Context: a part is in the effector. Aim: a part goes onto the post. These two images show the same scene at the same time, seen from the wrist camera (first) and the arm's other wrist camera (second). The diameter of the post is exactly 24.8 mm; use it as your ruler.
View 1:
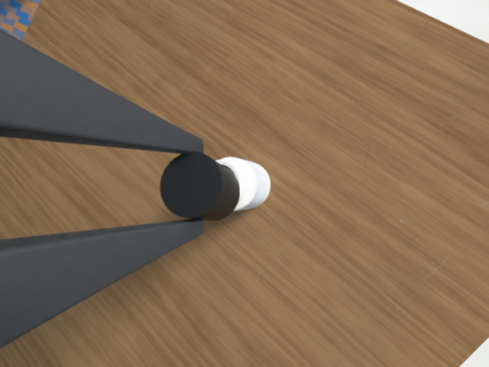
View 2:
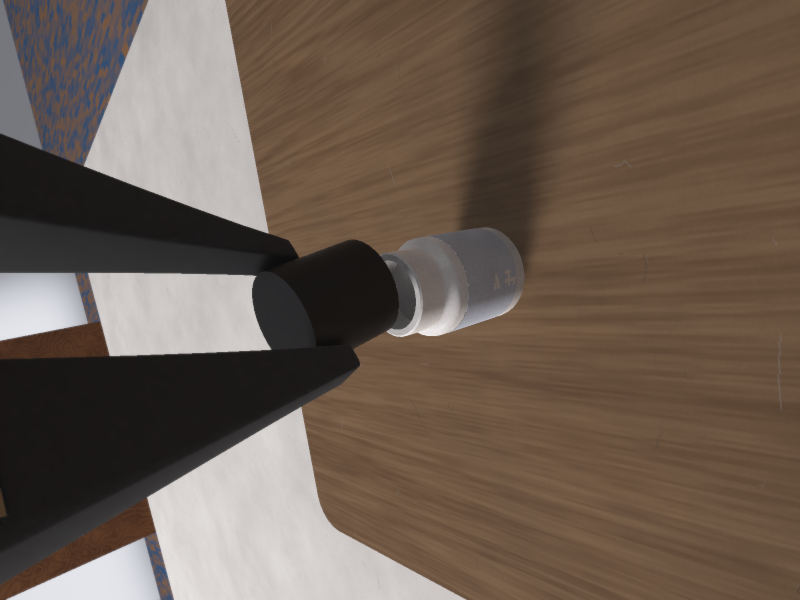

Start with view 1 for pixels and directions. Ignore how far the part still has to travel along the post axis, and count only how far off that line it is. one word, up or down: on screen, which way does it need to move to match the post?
up
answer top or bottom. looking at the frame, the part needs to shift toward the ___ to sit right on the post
top
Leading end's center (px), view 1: (213, 193)
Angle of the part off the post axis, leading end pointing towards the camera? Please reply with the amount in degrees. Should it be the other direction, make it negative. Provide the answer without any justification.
-6.0
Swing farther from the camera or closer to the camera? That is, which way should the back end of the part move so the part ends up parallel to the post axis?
Farther
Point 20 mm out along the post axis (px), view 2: (334, 309)
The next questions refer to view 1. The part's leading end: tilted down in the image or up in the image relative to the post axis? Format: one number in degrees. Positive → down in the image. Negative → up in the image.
7.9
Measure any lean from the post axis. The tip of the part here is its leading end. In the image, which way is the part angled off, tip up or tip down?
Tip down
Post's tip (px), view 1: (219, 183)
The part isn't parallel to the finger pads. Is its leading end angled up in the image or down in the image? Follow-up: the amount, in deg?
Down, 8.8 deg
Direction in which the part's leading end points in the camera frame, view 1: [0.25, 0.17, 0.95]
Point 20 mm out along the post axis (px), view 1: (200, 182)
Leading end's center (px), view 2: (364, 286)
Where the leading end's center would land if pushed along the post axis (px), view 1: (219, 192)
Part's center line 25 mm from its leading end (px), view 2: (291, 319)
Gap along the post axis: 6.7 mm
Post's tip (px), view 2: (391, 295)
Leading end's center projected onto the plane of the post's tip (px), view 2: (382, 282)
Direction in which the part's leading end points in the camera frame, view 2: [0.71, -0.35, 0.61]
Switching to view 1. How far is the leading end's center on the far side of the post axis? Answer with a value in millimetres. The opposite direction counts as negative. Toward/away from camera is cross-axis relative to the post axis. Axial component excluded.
-0.3
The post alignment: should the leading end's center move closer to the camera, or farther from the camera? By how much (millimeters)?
Farther, 0.3 mm
